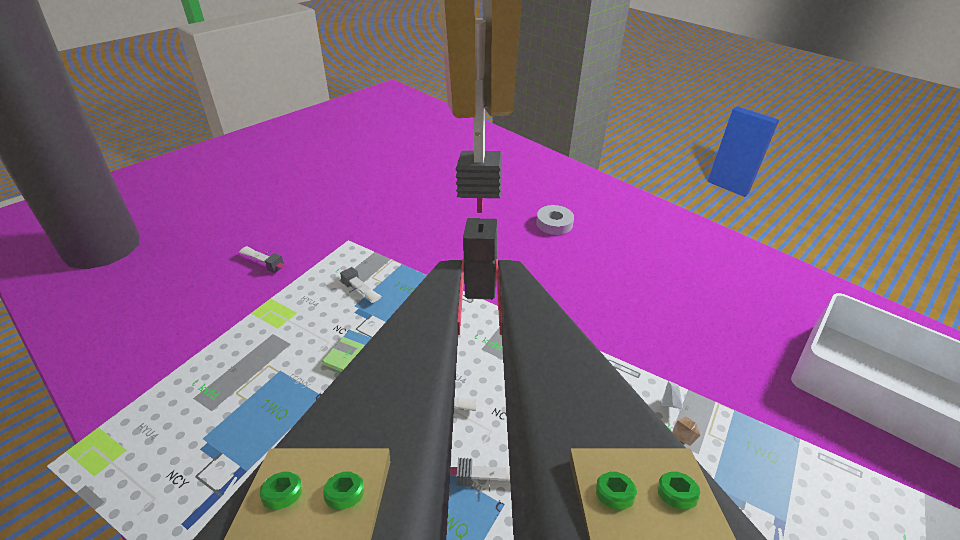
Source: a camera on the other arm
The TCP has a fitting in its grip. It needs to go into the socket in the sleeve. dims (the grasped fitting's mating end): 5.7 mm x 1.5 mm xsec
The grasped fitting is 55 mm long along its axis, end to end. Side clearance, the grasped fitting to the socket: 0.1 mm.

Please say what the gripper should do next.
It's lined up and straight, so push it straight in.
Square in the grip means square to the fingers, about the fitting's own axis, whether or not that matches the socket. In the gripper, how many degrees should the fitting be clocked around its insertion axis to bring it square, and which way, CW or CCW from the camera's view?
15° CCW
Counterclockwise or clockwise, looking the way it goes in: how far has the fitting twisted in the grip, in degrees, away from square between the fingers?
clockwise, 15 degrees
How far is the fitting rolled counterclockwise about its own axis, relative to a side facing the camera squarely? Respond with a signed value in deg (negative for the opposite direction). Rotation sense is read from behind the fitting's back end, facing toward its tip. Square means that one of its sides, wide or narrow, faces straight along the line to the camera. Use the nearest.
-5
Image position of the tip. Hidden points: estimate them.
(480, 209)
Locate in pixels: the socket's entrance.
(480, 228)
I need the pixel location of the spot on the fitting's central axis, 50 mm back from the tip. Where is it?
(478, 39)
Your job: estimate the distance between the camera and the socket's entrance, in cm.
17.4 cm
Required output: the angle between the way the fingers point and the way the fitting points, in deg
0°
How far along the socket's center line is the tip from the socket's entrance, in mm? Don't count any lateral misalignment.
6.7 mm
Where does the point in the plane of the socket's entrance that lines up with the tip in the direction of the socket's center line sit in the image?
(480, 228)
